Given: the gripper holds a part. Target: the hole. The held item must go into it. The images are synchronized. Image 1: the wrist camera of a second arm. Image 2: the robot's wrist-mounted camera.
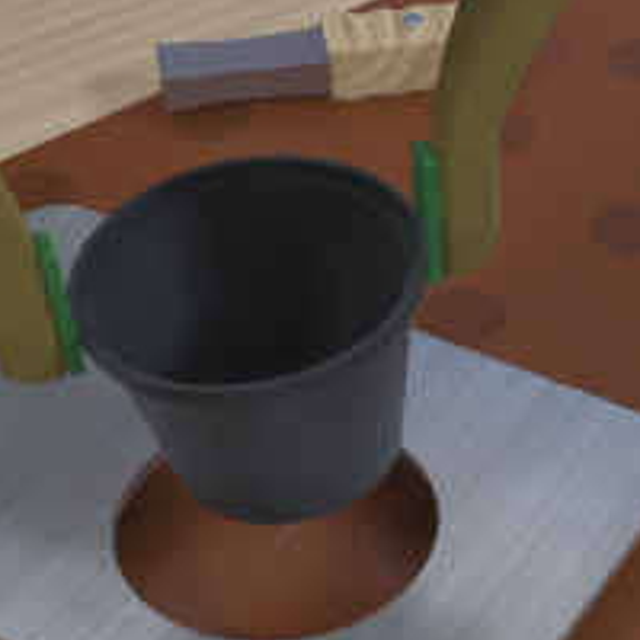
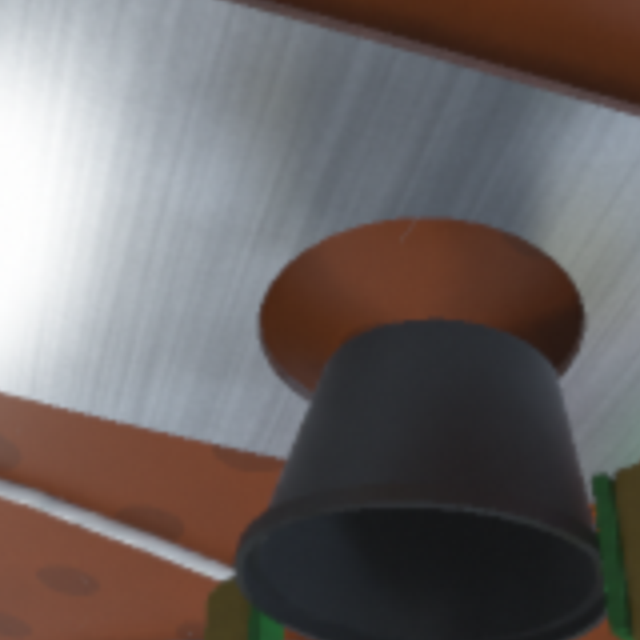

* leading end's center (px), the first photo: (288,440)
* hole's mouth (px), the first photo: (276,520)
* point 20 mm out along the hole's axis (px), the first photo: (258,398)
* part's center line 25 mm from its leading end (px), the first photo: (248,276)
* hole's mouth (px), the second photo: (421,336)
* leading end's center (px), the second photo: (440,393)
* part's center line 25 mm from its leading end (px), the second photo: (426,584)
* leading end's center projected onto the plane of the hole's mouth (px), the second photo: (438,321)
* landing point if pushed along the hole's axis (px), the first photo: (297,507)
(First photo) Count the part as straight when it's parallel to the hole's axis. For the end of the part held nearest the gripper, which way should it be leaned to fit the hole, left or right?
right
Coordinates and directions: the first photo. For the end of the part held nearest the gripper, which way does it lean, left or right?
left
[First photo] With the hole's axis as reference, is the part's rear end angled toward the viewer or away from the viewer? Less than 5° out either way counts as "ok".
ok
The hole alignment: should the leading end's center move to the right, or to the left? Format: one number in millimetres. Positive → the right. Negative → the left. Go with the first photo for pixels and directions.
-2.9
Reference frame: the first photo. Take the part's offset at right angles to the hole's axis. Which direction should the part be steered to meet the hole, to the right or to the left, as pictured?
It should be steered to the left.
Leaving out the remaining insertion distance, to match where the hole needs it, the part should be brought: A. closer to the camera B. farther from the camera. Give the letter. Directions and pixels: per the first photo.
A
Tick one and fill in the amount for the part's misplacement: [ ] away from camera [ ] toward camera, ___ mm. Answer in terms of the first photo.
Away from camera, 1.9 mm
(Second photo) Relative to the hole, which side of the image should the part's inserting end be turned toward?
Left
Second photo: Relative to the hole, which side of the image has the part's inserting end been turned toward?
Right
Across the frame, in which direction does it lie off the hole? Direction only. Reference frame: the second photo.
right
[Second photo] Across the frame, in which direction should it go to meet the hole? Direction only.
left
